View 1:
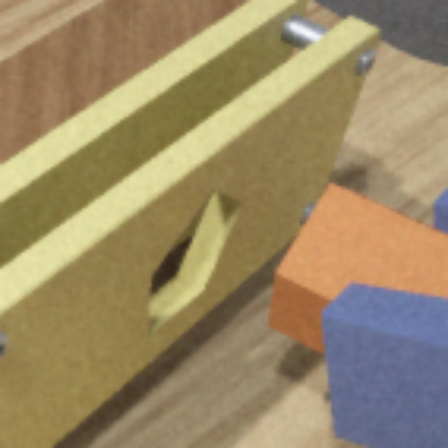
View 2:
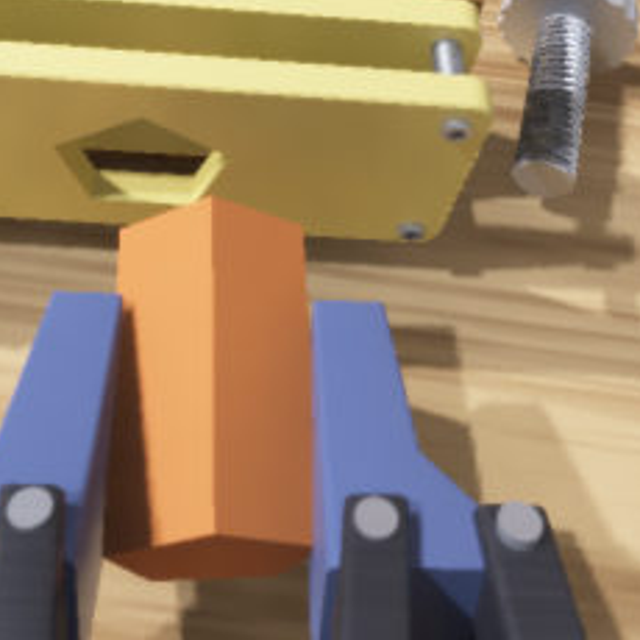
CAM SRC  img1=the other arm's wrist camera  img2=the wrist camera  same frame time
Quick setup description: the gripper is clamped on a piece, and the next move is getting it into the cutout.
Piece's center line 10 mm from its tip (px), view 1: (363, 276)
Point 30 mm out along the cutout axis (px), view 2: (119, 354)
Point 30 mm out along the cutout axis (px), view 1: (351, 349)
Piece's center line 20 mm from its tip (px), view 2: (212, 377)
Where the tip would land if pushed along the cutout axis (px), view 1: (235, 211)
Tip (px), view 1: (307, 249)
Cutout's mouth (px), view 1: (192, 259)

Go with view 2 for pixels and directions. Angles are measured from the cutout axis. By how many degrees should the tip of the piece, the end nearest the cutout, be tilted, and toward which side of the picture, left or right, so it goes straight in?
3.6° to the right

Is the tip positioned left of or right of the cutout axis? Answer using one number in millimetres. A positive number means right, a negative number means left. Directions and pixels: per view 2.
12
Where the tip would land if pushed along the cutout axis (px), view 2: (217, 159)
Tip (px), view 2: (211, 241)
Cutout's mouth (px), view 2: (141, 166)

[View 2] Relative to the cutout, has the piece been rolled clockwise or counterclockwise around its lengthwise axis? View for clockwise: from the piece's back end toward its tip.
Counterclockwise

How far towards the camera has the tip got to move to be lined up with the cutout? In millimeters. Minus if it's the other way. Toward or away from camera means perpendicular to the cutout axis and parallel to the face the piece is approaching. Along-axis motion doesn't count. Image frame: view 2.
-4

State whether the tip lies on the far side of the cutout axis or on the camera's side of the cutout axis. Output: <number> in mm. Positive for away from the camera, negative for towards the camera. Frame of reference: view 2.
-4
